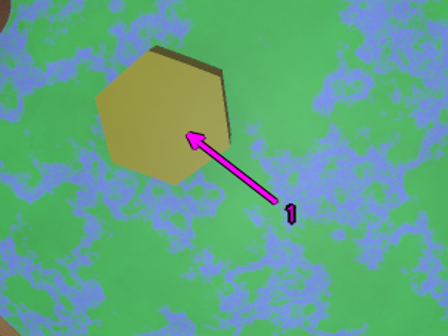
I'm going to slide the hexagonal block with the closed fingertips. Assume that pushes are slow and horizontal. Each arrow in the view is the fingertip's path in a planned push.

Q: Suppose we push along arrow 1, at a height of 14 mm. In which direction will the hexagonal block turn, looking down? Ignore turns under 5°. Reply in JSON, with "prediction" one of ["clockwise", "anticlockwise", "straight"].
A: {"prediction": "straight"}
